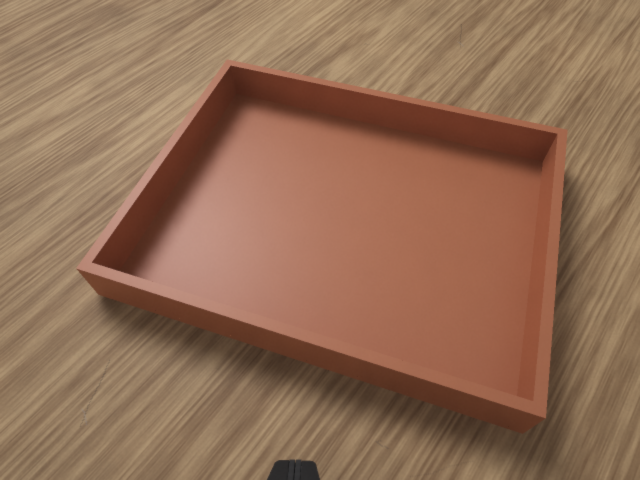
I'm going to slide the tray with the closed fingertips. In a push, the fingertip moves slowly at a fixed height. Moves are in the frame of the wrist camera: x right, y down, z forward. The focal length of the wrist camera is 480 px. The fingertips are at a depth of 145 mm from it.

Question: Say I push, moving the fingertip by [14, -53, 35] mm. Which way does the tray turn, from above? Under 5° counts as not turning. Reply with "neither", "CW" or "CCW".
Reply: neither
